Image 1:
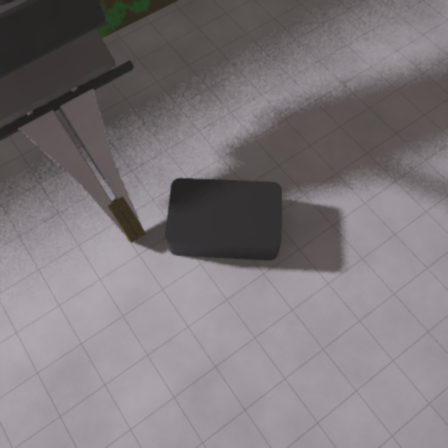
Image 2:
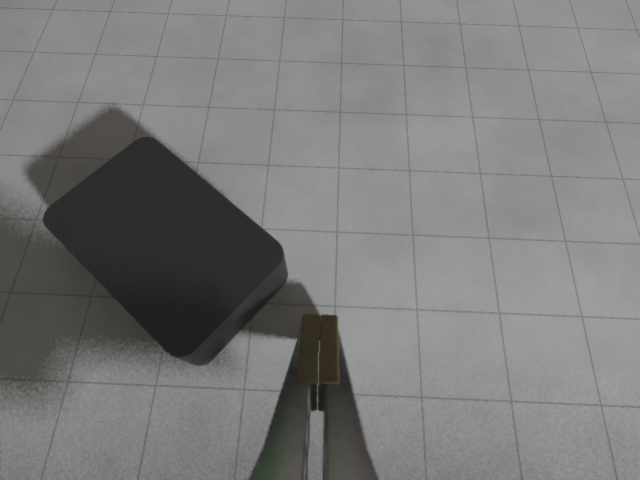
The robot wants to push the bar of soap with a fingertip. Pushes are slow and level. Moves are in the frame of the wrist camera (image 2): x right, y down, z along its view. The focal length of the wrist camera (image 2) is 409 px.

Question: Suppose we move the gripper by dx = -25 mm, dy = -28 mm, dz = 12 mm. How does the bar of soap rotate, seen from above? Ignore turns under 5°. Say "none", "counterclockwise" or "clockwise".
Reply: counterclockwise

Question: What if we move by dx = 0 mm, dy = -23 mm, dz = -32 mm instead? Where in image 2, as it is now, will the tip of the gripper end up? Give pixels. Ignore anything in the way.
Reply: [319, 277]

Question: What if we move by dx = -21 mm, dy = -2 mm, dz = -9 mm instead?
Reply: [265, 327]

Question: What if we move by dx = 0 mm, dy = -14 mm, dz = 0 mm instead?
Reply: [319, 292]
